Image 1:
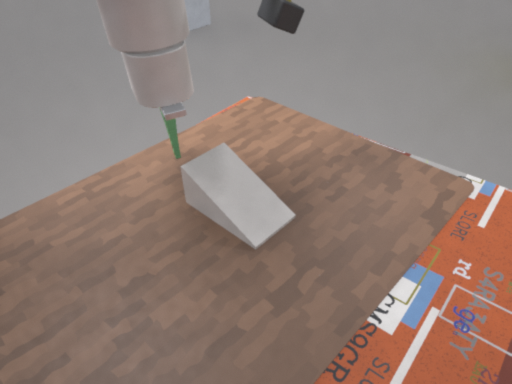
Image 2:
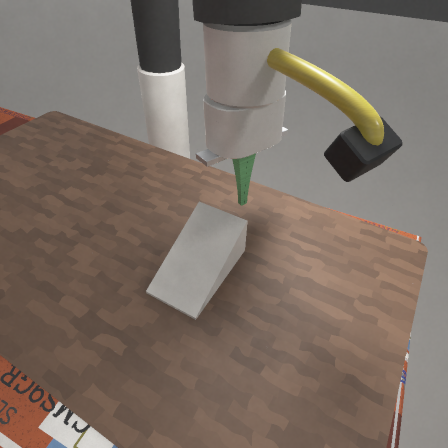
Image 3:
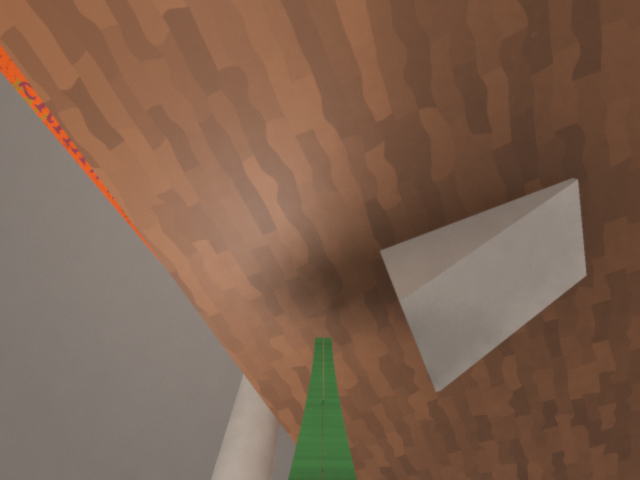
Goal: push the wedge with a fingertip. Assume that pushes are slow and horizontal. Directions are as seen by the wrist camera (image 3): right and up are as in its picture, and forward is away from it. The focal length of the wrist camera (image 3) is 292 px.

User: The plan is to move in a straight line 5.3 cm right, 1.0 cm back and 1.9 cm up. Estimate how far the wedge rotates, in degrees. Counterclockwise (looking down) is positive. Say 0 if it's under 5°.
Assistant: 0

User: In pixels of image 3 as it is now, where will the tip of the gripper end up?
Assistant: (435, 306)

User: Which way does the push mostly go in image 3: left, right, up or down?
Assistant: right

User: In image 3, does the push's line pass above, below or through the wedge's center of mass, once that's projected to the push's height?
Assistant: Through it

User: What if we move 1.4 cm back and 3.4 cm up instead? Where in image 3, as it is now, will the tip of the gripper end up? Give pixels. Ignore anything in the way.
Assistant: (323, 277)

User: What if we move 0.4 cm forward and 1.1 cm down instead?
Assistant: (323, 358)

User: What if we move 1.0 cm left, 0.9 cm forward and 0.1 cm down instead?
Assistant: (303, 335)

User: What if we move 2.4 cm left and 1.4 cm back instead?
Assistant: (272, 350)

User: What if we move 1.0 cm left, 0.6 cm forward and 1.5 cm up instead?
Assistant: (303, 308)
